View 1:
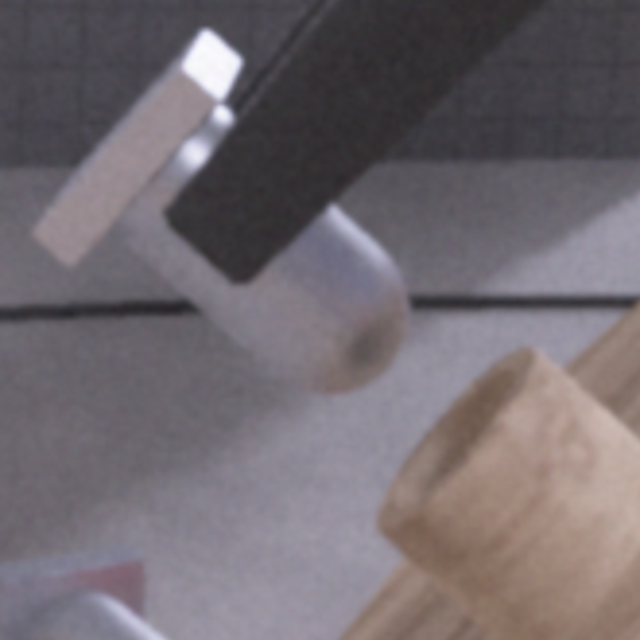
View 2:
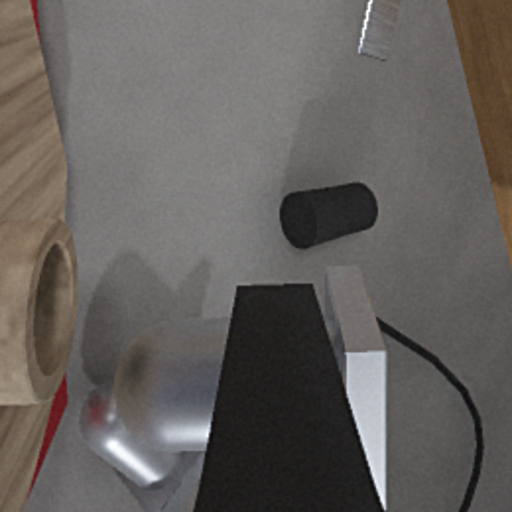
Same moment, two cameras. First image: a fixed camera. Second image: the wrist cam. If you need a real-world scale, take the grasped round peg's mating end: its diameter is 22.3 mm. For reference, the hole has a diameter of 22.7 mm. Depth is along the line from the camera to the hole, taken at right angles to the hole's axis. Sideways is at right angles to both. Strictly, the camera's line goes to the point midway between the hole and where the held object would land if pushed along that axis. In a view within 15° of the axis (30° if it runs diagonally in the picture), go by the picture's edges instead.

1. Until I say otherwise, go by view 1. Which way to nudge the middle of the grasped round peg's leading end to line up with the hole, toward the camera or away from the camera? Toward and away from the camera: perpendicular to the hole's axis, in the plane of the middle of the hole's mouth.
toward
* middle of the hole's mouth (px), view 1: x=454, y=437
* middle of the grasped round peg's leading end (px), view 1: x=387, y=365
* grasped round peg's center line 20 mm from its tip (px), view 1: x=277, y=267
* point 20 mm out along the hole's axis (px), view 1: x=337, y=333
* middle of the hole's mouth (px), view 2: x=55, y=306
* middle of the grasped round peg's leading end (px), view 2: x=116, y=384
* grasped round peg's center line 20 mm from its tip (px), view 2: x=221, y=381
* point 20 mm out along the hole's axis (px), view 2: x=166, y=303
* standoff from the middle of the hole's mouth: 9.3 mm
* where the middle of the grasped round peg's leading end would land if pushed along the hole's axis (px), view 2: x=67, y=385
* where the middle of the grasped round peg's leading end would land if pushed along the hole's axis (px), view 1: x=438, y=411
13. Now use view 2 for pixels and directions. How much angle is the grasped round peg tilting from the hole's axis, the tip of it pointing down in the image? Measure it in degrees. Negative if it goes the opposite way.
0
